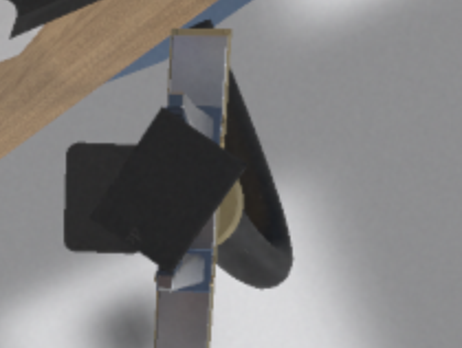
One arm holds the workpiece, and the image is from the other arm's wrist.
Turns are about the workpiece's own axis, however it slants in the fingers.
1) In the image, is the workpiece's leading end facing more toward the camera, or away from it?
toward
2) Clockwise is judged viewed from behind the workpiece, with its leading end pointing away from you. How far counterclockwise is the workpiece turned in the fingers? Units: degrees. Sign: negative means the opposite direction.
32
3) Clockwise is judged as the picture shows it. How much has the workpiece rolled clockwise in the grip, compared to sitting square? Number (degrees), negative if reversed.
32
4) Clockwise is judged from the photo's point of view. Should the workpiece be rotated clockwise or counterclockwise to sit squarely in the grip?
counterclockwise
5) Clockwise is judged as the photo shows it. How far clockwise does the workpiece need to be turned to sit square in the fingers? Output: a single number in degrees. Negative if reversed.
-32
